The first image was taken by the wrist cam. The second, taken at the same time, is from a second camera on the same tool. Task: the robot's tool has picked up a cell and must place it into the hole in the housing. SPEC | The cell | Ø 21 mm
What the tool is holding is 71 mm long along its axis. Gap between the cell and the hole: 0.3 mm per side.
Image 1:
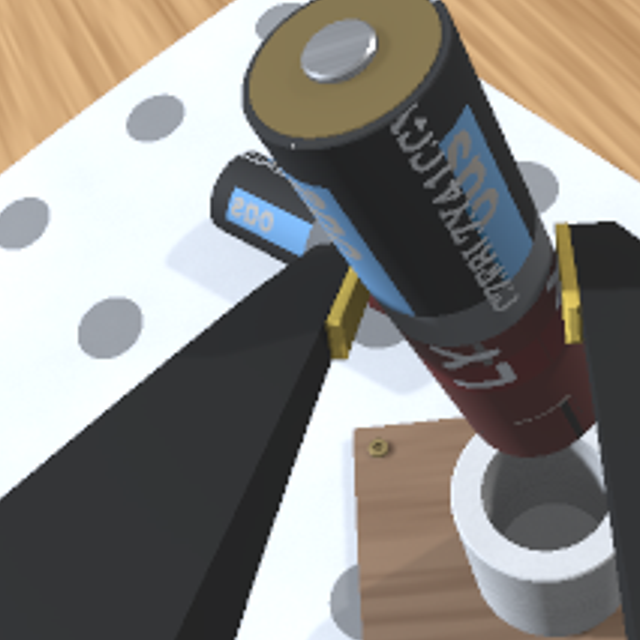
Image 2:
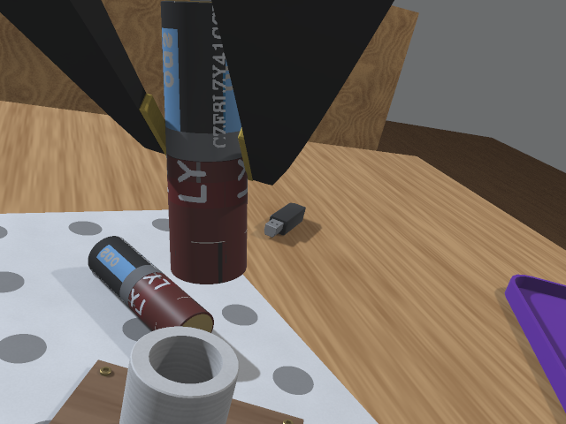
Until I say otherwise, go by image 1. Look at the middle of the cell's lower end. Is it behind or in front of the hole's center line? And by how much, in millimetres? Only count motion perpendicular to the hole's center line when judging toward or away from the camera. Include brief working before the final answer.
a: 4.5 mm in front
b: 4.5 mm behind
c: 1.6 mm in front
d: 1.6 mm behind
Image 1: lower end at (536,390), hole at (546,489)
Image 2: lower end at (209,268), hole at (186,358)
Let g be the gap along the axis, d the offset away from image 1's camera, and s the offset to the right in image 1
s ≈ 0.3 mm
In image 1 it looks 14.3 mm out along the axis: 0.36 g + 0.93 d = 14.3
In image 2 it looks 24.9 mm out along the axis: 0.79 g + 0.61 d - 0.12 s = 24.9
Solving: g = 28.1 mm, d = 4.5 mm
So: b
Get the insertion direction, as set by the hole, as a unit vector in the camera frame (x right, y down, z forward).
[0.05, 0.60, 0.80]
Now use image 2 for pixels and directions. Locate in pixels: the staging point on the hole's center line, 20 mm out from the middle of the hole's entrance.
(198,300)
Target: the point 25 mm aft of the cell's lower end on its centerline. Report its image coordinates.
(207,182)
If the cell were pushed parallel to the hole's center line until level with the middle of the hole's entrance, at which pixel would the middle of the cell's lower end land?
(191,350)
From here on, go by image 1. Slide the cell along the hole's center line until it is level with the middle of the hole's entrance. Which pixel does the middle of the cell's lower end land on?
(545,466)
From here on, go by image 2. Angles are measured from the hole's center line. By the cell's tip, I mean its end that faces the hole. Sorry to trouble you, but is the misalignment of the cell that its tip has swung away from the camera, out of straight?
No
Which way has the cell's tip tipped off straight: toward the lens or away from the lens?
Toward the lens, by 3°.
